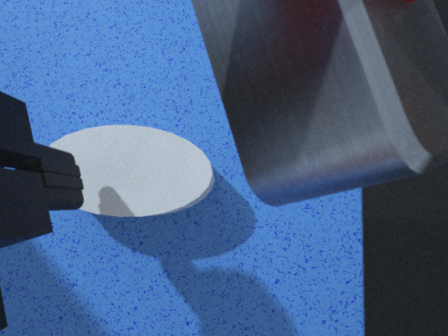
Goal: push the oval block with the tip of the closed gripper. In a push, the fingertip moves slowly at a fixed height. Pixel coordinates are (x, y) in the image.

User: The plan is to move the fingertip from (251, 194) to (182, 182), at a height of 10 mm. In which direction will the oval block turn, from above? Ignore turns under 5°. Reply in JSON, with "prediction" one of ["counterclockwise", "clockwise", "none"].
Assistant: {"prediction": "none"}
